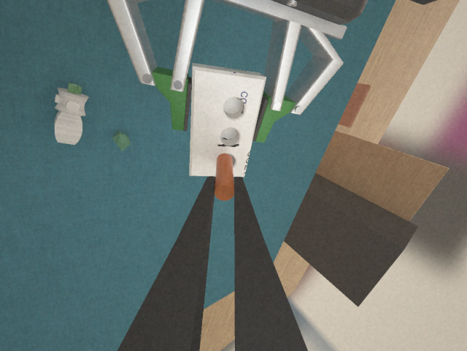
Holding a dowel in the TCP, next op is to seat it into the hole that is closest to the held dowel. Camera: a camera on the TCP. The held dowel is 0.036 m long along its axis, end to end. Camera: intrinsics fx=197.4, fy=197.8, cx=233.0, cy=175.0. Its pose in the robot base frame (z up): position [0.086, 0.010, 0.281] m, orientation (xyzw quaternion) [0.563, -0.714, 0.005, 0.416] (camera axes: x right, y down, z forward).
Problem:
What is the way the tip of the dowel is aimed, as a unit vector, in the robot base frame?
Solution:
[-0.03, -0.57, -0.82]
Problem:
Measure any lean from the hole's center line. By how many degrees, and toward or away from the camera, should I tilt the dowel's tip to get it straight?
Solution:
3 degrees, toward the camera.
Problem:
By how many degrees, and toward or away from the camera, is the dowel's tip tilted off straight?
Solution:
3 degrees, away from the camera.
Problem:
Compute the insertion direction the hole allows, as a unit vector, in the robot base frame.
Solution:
[0.00, -0.46, -0.89]
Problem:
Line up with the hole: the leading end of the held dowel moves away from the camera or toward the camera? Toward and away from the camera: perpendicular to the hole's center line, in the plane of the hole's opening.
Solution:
Away
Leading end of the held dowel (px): (224, 160)
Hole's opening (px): (226, 162)
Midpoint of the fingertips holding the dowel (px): (224, 178)
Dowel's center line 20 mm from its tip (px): (224, 176)
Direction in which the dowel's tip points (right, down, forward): [-0.04, -0.57, 0.82]
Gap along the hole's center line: 1 mm
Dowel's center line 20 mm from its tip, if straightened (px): (228, 177)
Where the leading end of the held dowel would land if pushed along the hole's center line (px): (224, 159)
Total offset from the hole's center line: 3 mm
